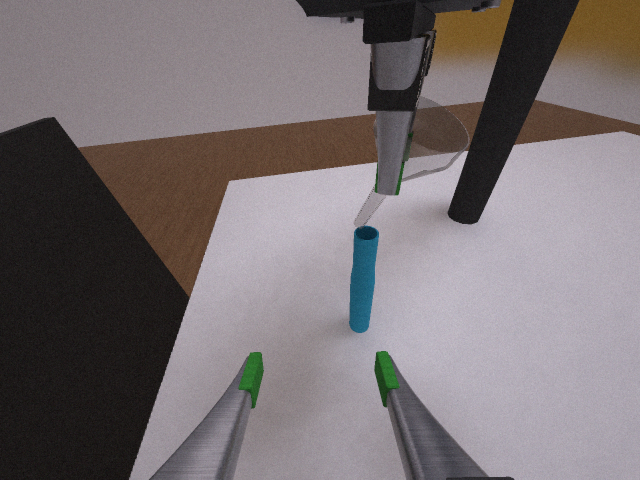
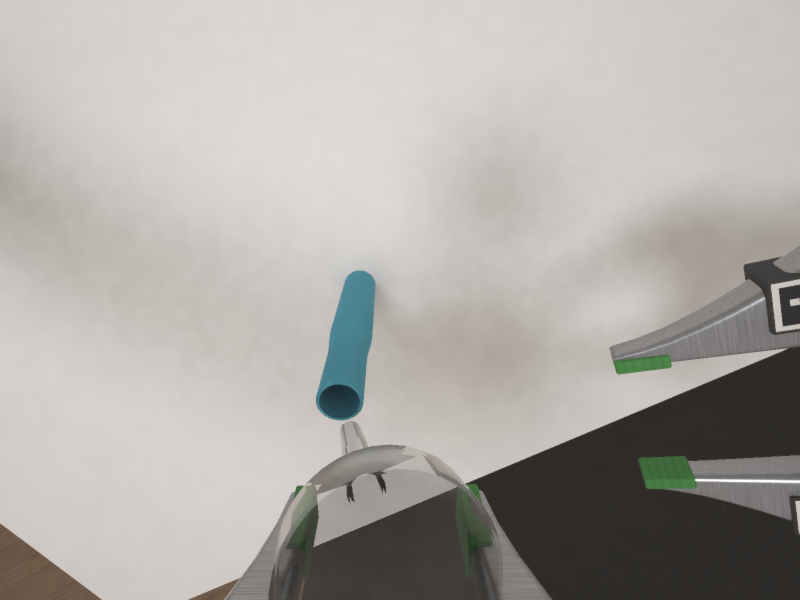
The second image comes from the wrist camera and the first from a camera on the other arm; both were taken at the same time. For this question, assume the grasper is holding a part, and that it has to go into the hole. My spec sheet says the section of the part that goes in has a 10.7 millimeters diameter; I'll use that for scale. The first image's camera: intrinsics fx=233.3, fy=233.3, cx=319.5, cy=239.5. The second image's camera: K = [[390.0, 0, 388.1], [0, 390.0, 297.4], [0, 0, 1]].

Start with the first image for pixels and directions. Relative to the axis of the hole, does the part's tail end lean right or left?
Right
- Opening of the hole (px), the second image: (339, 401)
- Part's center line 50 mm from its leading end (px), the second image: (367, 493)
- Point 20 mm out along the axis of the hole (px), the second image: (333, 435)
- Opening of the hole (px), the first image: (366, 232)
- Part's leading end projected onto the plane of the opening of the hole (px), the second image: (352, 412)

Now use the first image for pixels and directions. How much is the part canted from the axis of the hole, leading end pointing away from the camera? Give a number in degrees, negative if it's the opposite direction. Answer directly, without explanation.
15

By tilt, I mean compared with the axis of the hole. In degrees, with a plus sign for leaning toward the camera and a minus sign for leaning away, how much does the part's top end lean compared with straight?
+15°
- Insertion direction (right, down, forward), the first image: [0.07, 0.75, 0.66]
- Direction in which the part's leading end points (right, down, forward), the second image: [-0.19, 0.01, 0.98]
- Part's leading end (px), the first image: (358, 223)
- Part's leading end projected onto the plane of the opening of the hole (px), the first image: (358, 235)
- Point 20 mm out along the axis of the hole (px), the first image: (368, 212)
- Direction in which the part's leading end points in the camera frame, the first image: [-0.22, 0.49, 0.84]
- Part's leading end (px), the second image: (350, 432)

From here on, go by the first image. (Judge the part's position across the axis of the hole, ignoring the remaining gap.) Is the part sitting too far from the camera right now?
No

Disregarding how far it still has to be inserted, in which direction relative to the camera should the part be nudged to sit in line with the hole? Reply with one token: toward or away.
away
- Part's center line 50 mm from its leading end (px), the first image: (390, 175)
